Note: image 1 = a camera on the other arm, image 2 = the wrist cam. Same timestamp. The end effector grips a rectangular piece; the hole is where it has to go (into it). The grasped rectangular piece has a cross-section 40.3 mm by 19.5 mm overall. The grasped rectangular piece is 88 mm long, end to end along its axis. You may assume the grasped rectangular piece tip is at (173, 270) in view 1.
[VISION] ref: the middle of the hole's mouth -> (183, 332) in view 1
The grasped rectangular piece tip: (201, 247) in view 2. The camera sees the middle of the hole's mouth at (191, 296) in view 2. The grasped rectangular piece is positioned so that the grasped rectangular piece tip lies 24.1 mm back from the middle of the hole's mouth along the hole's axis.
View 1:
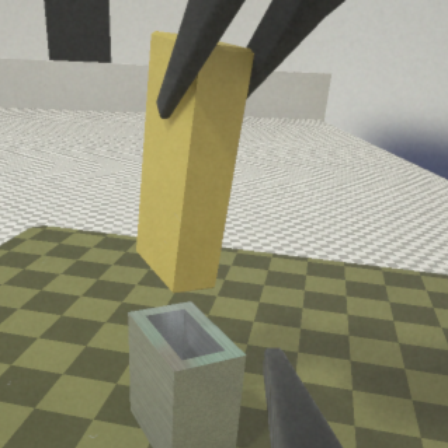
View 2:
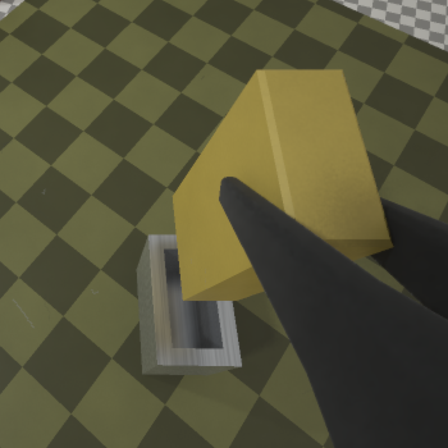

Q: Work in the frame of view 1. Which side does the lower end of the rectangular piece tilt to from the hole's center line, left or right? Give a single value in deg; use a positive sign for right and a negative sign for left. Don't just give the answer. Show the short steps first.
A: Lower end at (173, 270)
50 mm back along its center line: (186, 153)
If it were straight, that would be at (176, 151)
The difference has a component of 10.5 px right
At about 2.59 px/mm, that's 10.5 / 2.59 = 4.1 mm
Its top leans asin(4.1 / 50) = 5° that way, so its lower end points left
Final answer: -5
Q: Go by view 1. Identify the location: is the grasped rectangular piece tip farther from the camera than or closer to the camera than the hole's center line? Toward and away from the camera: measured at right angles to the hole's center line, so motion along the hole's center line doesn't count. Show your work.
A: View 1: lower end at (173, 270), hole at (183, 332)
View 2: lower end at (201, 247), hole at (191, 296)
Let g be the gap along the axis, d the offset away from view 1's camera, and s the offset to the right in view 1
s ≈ -5.2 mm
In view 1 it looks 27.1 mm out along the axis: 0.87 g + 0.5 d + 0.01 s = 27.1
In view 2 it looks 16.4 mm out along the axis: 0.29 g + 0.89 d + 0.34 s = 16.4
Solving: g = 24.0 mm, d = 12.6 mm
Final answer: Farther
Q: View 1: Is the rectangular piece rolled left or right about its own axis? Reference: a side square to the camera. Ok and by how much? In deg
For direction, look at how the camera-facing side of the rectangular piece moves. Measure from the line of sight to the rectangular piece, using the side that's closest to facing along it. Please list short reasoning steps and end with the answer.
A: Across its lower end, its midline runs from (155, 272) to (190, 268)
Square to the camera, that would run from (154, 268) to (192, 272)
So it's rolled about 27° right
Final answer: 27 deg right
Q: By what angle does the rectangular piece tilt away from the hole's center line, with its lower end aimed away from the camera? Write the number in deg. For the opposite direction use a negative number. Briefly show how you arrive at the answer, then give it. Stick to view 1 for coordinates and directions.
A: If it were straight, the rectangular piece would be seen about 67° from end-on
It's seen about 64° from end-on
Its top leans 67 - 64 = 3° closer to the camera, so its lower end points farther from the camera
Final answer: 3
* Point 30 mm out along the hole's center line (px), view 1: (185, 269)
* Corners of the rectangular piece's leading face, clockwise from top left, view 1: (139, 253), (173, 250), (210, 288), (173, 293)
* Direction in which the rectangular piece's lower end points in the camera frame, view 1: [-0.13, 0.83, 0.54]
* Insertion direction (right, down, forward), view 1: [-0.04, 0.86, 0.50]
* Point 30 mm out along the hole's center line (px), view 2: (208, 278)
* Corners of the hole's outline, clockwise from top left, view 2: (163, 248), (209, 248), (223, 348), (172, 348)
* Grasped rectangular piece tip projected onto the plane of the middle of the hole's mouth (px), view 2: (189, 264)
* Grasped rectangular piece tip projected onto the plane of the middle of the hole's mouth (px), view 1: (172, 318)
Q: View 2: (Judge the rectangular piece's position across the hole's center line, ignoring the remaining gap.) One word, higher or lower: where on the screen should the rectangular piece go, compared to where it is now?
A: lower
